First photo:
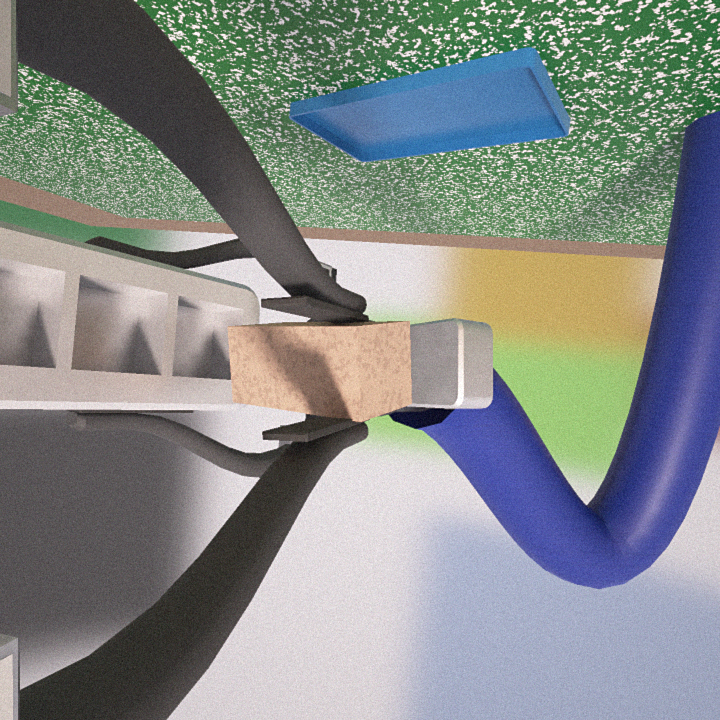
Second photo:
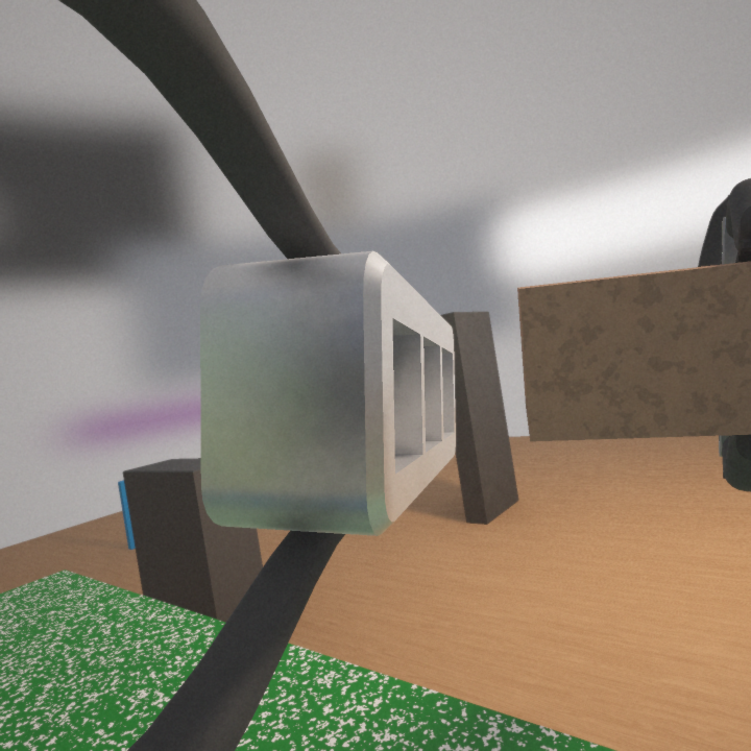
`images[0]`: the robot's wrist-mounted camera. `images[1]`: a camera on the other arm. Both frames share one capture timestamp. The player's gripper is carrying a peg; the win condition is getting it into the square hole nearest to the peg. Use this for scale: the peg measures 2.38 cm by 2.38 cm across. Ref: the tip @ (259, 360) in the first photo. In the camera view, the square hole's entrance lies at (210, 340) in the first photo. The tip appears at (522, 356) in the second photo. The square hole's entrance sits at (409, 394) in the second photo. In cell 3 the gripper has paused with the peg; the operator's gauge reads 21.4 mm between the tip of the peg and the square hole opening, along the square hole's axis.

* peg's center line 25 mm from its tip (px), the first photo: (315, 363)
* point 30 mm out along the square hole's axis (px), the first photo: (267, 337)
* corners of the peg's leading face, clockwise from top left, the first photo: (227, 326), (284, 322), (288, 389), (232, 402)
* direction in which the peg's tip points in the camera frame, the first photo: [-0.79, -0.04, 0.61]
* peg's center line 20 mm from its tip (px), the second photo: (649, 346)
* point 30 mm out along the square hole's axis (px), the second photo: (573, 392)
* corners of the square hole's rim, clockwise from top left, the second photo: (392, 317), (420, 334), (422, 454), (395, 474)
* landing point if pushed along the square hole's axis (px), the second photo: (403, 360)
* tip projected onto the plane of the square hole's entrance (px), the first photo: (220, 360)
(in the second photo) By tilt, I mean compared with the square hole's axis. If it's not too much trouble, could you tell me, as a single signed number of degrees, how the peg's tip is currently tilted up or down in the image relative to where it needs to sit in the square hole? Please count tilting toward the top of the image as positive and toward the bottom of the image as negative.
-3°
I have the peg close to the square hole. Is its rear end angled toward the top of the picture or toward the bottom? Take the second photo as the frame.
Top
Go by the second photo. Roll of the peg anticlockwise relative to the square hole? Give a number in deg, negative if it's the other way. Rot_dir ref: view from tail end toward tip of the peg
12
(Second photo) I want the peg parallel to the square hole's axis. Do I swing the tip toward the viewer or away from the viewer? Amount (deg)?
0°
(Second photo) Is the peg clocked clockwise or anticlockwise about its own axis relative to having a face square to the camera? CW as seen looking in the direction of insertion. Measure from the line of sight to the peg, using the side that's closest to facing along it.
anticlockwise
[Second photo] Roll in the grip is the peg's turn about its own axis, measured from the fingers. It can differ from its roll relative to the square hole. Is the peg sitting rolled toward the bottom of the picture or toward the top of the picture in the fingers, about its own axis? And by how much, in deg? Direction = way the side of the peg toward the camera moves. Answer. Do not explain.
down, 7°
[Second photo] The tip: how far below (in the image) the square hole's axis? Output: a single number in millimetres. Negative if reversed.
-7
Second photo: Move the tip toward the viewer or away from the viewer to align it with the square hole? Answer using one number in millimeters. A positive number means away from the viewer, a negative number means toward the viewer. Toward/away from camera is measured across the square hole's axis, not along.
5
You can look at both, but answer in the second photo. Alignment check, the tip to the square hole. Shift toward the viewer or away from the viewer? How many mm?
away, 5 mm
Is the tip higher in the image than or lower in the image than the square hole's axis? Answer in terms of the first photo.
lower
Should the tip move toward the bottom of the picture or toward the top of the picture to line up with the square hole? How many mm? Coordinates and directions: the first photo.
up, 7 mm
